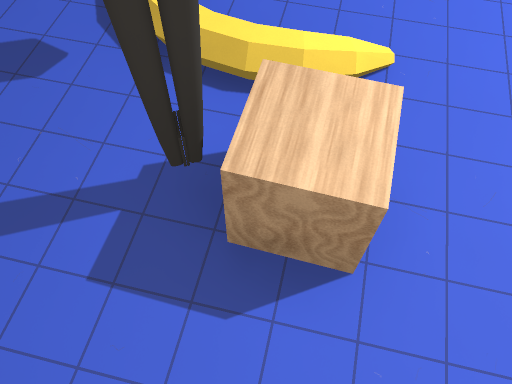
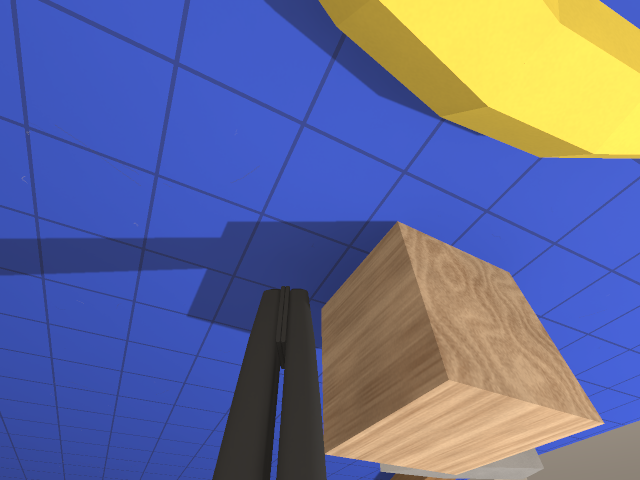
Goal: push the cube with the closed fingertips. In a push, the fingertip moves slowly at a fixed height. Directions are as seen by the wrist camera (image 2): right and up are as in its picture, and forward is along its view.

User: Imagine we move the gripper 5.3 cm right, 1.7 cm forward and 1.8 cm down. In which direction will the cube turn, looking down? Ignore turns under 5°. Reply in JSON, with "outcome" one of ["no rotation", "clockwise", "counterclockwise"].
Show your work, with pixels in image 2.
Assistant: The push goes from (287, 300) to (425, 338).
In image 2, it goes mostly right.
The center of mass is at (427, 352). Projected to the push's height, it's at (424, 339).
The push's line passes through the center of mass.
Pushing right, through the center of mass, slides it with almost no turn.
Answer: {"outcome": "no rotation"}

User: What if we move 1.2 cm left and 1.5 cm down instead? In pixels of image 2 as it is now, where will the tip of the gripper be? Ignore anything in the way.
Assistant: (251, 343)
